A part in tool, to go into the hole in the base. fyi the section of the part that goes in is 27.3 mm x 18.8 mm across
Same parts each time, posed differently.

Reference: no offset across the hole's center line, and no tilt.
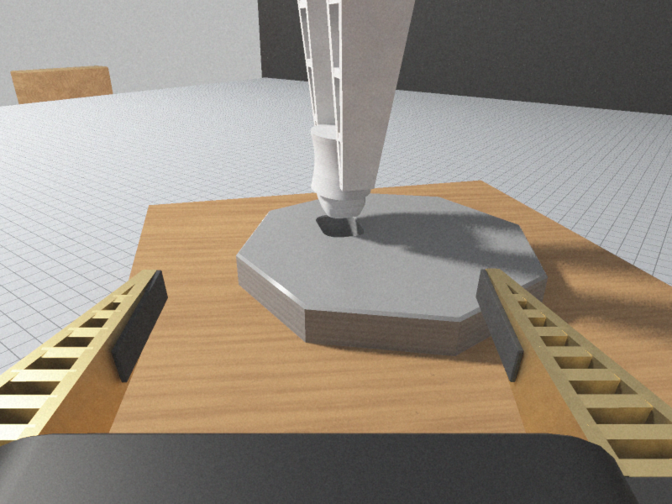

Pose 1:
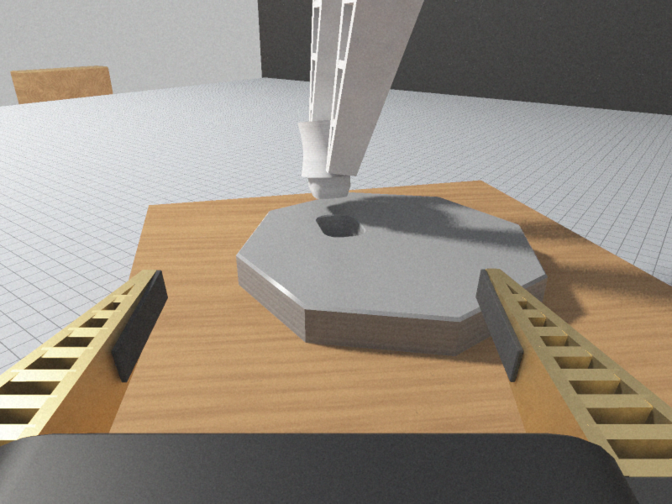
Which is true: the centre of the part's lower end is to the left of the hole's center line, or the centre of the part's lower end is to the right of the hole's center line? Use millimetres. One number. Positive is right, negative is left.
-5
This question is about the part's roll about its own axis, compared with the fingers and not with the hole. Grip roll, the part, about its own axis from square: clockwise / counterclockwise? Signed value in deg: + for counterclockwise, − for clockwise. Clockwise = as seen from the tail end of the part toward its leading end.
-3
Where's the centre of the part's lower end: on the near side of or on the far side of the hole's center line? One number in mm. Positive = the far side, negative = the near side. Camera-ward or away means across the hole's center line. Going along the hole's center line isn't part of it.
19
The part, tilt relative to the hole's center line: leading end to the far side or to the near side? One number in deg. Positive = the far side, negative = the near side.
-12
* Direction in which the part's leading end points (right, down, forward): [0.06, 0.97, 0.24]

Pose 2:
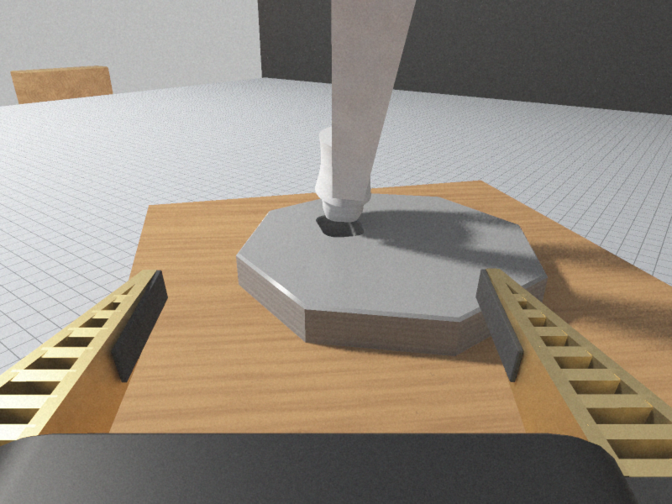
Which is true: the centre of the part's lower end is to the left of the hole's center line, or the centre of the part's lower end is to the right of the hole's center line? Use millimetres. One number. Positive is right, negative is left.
0
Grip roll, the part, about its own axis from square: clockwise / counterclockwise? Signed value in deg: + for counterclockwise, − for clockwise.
5
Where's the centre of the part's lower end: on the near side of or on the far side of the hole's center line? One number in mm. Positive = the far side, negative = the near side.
6
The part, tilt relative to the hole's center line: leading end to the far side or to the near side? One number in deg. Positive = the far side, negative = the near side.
5
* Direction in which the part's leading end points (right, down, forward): [-0.09, 0.86, 0.51]

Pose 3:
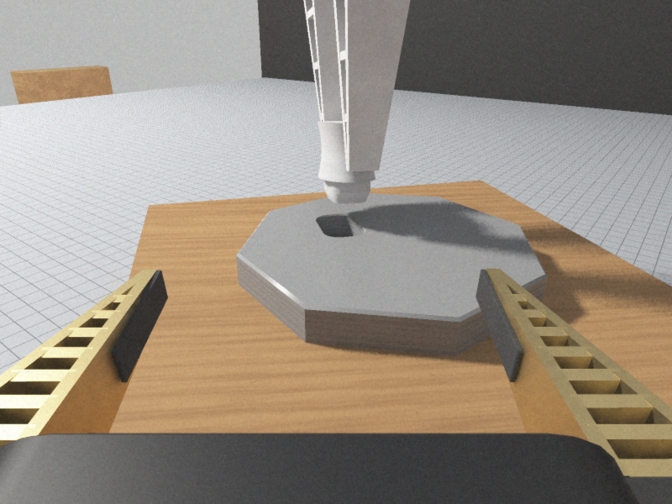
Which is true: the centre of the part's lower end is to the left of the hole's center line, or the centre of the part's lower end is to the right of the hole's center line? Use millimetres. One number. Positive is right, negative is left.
3
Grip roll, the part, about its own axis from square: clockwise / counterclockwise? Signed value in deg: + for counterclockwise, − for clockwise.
0
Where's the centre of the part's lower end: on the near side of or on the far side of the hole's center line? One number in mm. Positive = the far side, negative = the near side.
10
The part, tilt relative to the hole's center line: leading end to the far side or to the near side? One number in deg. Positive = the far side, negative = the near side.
-9
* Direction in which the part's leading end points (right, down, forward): [0.00, 0.96, 0.29]
